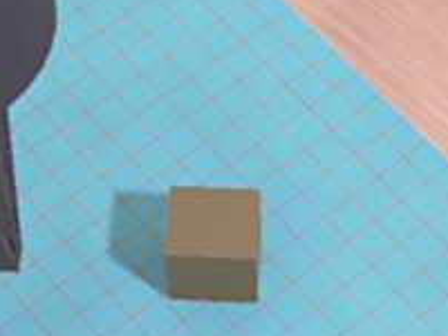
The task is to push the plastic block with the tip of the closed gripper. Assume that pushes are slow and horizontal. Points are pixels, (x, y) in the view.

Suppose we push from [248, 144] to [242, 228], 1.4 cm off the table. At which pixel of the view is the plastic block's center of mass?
[214, 245]

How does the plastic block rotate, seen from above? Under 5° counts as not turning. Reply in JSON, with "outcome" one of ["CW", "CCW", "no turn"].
{"outcome": "CW"}
